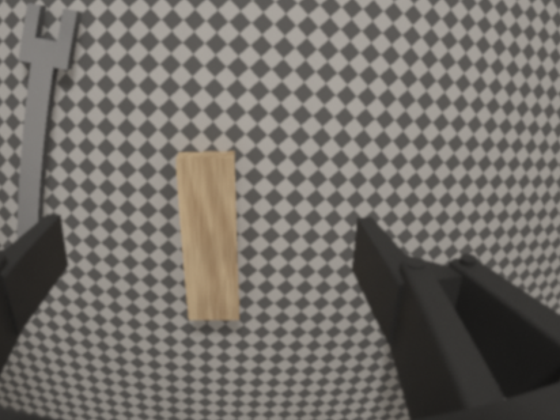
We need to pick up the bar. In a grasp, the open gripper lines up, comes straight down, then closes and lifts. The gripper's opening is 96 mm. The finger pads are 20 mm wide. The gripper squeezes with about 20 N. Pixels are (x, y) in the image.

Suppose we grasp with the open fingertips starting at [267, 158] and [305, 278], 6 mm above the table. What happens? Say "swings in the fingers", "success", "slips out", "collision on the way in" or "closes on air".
closes on air
